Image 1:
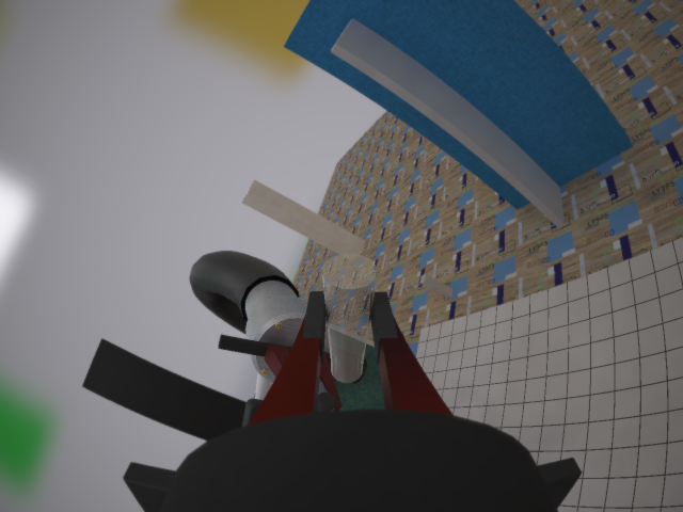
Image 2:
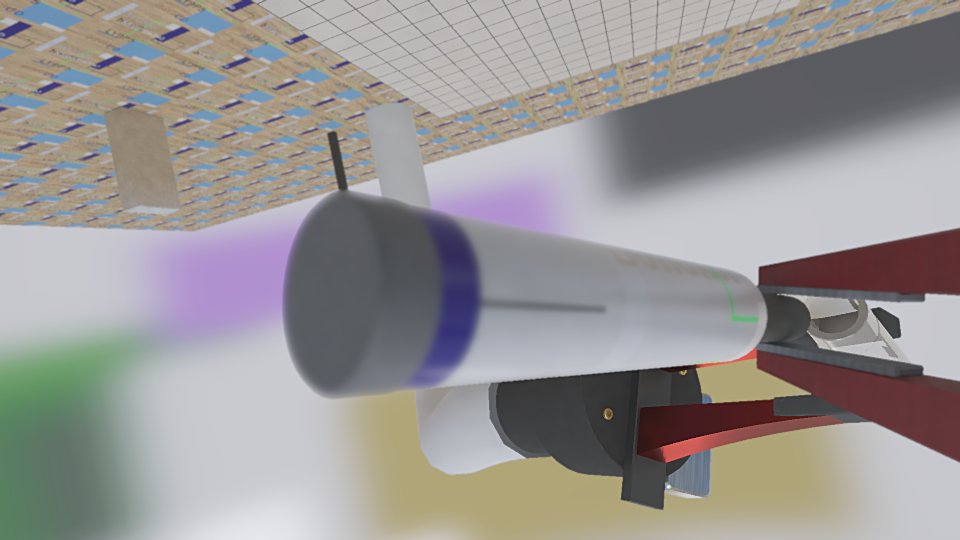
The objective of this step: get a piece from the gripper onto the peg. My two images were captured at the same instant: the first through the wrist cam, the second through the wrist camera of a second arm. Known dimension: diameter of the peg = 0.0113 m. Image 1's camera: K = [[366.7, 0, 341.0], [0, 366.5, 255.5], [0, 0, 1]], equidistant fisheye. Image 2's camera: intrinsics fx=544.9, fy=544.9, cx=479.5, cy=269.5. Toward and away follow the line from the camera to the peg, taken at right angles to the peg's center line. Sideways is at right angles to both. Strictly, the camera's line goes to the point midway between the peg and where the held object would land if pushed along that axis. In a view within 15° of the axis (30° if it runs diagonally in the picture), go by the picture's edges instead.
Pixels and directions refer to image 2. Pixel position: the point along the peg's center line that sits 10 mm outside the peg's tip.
[799, 319]
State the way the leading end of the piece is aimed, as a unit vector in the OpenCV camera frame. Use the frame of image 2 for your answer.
[-0.67, -0.43, -0.61]
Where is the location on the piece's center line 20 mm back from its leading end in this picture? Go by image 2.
[850, 337]
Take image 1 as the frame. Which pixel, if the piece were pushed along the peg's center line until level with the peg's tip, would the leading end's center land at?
[330, 394]
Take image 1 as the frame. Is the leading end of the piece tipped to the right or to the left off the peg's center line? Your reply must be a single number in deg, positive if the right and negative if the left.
+17
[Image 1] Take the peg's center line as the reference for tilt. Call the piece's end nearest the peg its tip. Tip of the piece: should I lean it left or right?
Left.
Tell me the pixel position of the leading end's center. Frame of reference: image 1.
[346, 370]
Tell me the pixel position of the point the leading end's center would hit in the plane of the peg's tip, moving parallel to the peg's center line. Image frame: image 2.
[804, 310]
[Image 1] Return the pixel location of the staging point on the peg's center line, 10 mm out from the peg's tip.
[333, 390]
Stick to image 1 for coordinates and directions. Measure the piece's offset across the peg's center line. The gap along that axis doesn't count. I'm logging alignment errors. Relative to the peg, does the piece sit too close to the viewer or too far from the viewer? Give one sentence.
It sits too far from the viewer.
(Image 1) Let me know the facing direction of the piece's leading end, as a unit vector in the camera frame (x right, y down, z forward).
[-0.01, 0.79, 0.61]
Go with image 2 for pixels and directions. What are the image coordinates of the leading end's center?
[832, 312]
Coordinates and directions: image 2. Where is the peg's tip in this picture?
[786, 318]
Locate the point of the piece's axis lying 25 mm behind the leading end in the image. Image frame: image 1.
[347, 340]
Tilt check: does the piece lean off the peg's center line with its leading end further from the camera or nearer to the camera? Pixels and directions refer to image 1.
further
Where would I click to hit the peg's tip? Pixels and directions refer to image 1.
[327, 399]
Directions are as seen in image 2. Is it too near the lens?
Yes
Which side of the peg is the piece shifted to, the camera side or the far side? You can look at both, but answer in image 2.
The camera side, 3.9 mm.
